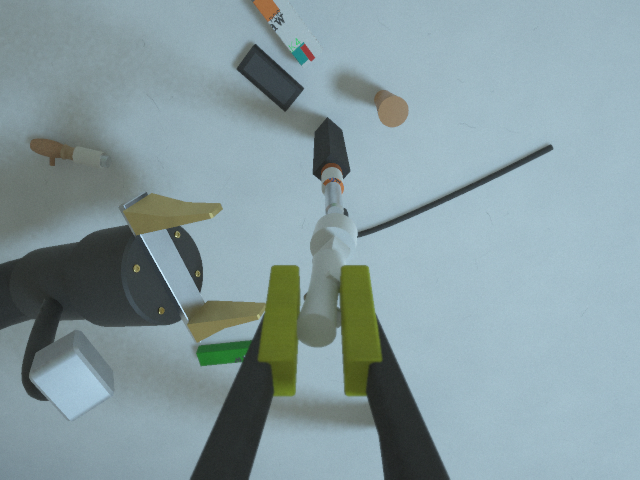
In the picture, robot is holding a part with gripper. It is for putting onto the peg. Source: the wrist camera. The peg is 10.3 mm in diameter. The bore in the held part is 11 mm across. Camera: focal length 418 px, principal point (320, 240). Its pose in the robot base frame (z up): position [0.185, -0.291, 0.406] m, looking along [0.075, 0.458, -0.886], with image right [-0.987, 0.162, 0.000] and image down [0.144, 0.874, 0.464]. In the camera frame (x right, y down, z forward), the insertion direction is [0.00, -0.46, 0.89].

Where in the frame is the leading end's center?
(335, 232)
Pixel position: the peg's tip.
(334, 212)
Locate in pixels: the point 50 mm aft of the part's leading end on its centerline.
(323, 289)
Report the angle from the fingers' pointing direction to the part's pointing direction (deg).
12 degrees
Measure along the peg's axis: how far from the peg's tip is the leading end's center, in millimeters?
28.2 mm
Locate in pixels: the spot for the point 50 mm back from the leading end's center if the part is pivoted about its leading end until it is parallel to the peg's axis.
(340, 290)
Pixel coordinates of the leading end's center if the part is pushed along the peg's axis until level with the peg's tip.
(334, 209)
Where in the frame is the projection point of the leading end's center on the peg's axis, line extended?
(336, 235)
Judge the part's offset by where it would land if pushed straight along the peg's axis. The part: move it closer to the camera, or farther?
Farther
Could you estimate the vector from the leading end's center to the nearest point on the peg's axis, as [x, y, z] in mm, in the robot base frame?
[0.0, 1.8, 0.0]
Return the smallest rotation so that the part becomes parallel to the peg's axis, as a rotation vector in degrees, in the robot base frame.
[-1, -7, 0]
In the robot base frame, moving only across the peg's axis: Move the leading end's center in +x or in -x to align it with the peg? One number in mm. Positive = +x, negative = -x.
0.0
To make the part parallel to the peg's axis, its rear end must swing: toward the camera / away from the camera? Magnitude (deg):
Away, 1 degree
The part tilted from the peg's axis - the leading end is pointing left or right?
Right
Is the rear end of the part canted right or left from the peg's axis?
Left
